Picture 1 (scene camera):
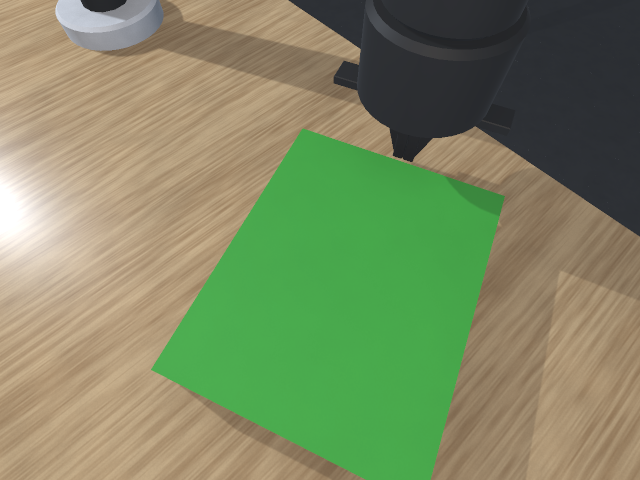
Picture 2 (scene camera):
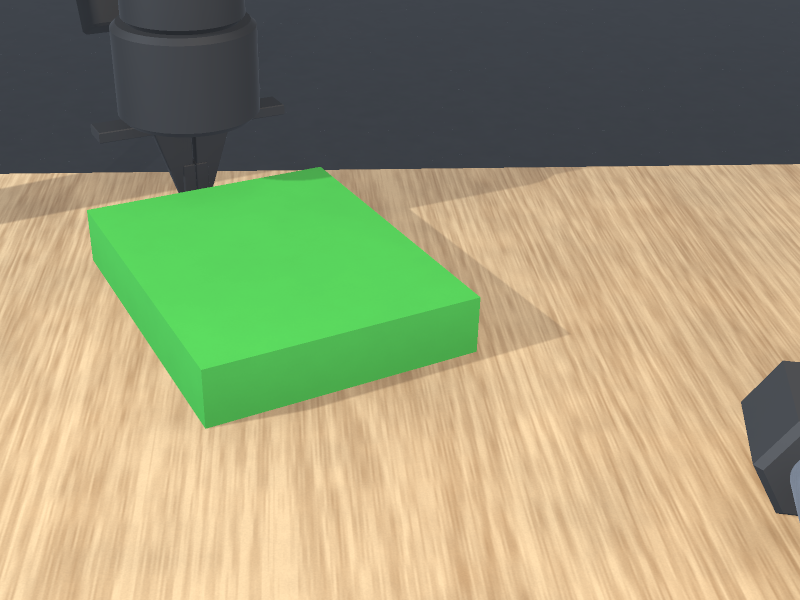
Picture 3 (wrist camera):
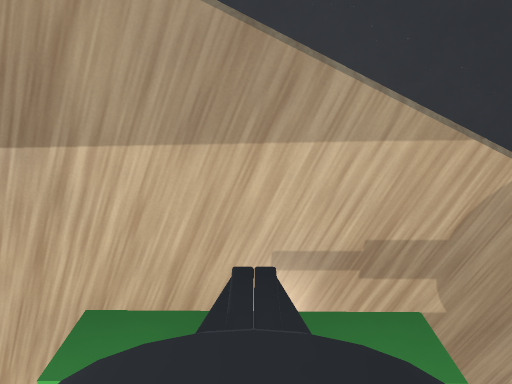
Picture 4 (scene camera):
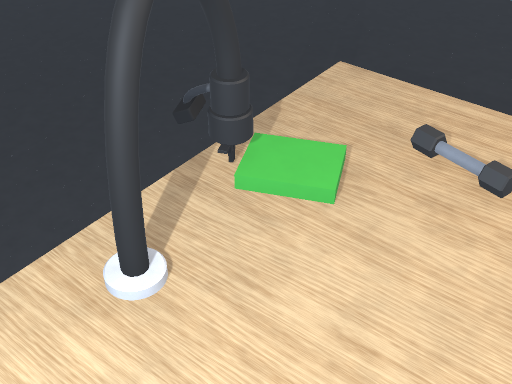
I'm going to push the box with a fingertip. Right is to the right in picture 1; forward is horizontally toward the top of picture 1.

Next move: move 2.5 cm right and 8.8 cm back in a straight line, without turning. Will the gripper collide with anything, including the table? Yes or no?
Yes
